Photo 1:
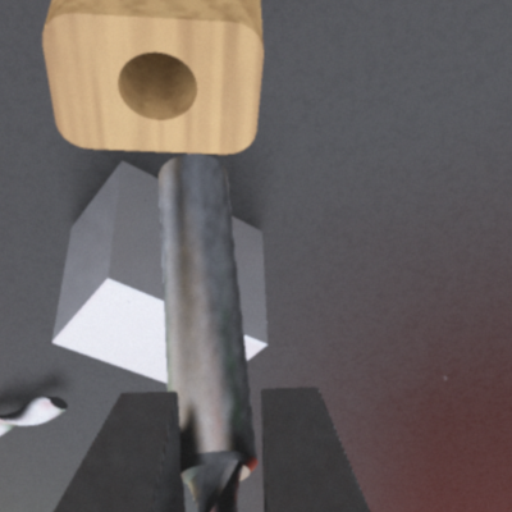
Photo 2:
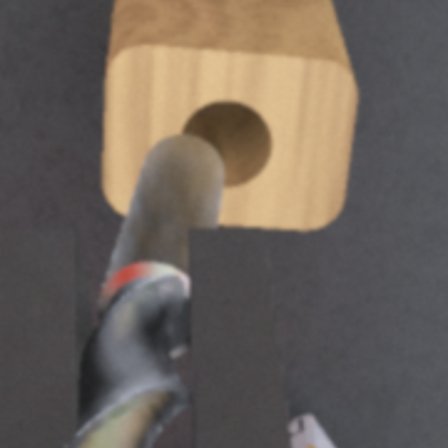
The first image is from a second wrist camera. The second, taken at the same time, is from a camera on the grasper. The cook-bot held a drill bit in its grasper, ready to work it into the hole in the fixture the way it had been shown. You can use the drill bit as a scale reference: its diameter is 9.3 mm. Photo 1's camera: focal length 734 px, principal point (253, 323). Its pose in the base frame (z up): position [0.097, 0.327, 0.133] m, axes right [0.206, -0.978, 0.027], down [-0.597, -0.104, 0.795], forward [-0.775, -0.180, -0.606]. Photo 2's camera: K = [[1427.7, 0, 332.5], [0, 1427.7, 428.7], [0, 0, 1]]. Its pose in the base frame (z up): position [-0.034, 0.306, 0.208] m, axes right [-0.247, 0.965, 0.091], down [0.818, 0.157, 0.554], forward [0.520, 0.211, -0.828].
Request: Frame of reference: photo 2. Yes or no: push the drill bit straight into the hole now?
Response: No. Swing the drill bit's back end 4° to the right and 7° away from the viewer, pivoting on its leading end. Move the drill bit 5 mm to the right and 3 mm away from the viewer. Then slide it straight in.
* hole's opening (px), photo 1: (157, 87)
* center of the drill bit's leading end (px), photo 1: (192, 173)
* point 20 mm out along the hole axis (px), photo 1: (149, 181)
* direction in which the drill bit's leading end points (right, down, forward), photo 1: [-0.10, -0.86, 0.51]
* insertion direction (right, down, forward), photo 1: [-0.03, -0.80, 0.61]
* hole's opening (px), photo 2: (226, 144)
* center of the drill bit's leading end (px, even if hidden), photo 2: (184, 172)
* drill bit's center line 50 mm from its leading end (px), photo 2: (142, 351)
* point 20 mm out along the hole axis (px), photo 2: (231, 214)
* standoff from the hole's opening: 15 mm
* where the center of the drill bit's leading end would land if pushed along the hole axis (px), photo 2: (183, 121)
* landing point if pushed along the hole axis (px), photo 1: (195, 104)
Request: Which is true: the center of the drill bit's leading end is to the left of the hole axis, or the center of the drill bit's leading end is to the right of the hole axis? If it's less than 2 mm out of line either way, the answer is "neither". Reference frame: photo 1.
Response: right
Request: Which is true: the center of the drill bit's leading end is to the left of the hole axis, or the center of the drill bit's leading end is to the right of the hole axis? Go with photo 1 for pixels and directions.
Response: right
